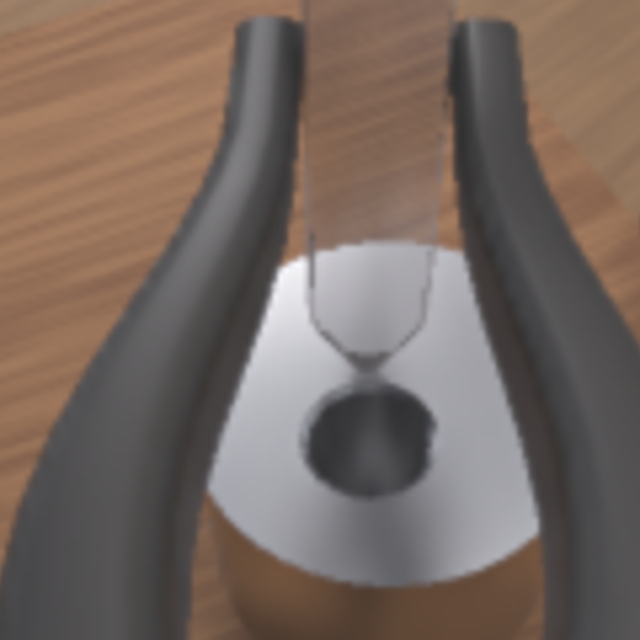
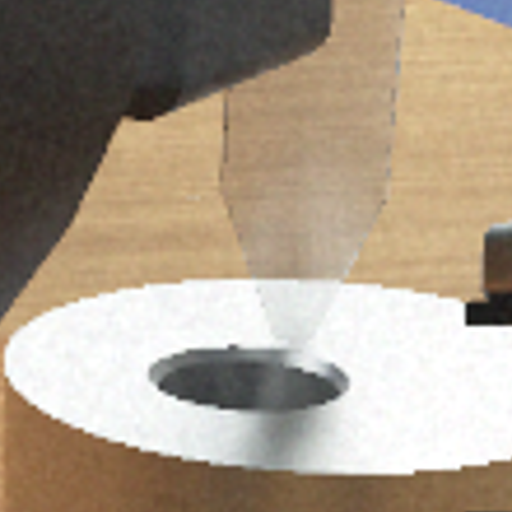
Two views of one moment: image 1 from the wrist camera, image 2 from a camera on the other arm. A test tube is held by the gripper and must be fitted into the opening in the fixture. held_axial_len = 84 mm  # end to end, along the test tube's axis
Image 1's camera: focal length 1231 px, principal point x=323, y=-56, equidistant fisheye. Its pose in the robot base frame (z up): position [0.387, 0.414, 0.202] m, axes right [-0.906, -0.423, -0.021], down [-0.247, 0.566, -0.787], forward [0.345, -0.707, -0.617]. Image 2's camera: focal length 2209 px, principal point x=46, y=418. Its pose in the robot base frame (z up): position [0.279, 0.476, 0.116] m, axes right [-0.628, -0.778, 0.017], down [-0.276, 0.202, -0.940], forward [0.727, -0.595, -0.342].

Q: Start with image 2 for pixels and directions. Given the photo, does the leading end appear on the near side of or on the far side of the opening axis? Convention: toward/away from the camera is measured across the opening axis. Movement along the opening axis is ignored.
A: Far side

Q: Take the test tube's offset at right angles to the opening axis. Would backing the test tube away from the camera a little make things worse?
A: Yes

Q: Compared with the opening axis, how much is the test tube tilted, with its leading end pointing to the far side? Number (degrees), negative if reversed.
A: 0

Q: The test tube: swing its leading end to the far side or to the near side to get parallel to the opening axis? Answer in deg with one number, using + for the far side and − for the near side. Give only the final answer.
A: 0
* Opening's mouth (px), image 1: x=369, y=438
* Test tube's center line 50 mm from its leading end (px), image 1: x=374, y=123
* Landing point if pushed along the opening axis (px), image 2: x=292, y=341
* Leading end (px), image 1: x=366, y=362
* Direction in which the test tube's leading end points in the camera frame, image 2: [-0.03, 0.94, 0.34]
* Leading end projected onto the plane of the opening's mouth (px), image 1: x=366, y=364
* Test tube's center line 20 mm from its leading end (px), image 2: x=307, y=136
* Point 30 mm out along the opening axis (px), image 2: x=265, y=61
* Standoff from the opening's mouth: 0.7 mm
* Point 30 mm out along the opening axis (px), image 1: x=371, y=318
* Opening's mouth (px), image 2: x=249, y=377
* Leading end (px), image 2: x=292, y=335
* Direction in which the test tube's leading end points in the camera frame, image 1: [0.01, 0.79, 0.61]
